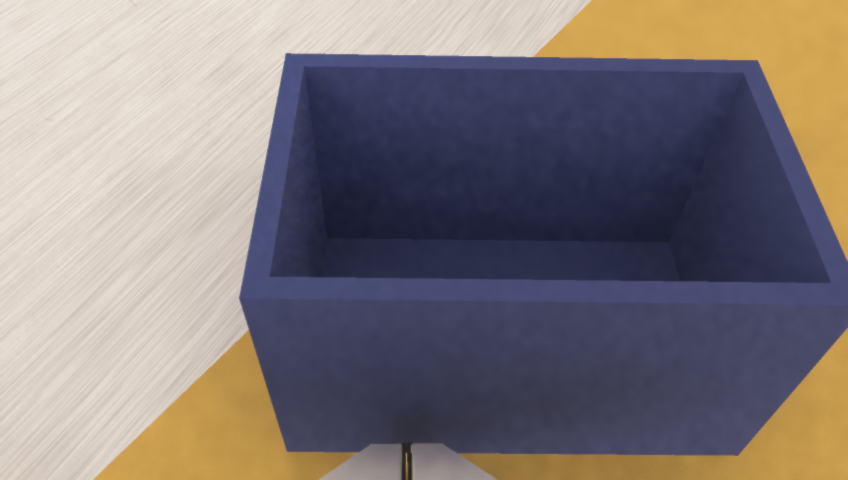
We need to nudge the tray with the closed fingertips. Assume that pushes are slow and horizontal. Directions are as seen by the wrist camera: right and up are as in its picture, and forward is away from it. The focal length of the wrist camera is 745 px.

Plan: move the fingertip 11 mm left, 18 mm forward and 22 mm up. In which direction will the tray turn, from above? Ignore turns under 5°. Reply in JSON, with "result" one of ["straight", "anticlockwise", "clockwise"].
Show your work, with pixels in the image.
The push goes from [406, 479] to [356, 347].
In the image, it goes mostly up.
The center of mass is at [515, 272]. Projected to the push's height, it's at [509, 304].
The push's line passes left of the center of mass.
Pushing up, left of the center of mass, turns it clockwise.
Answer: {"result": "clockwise"}
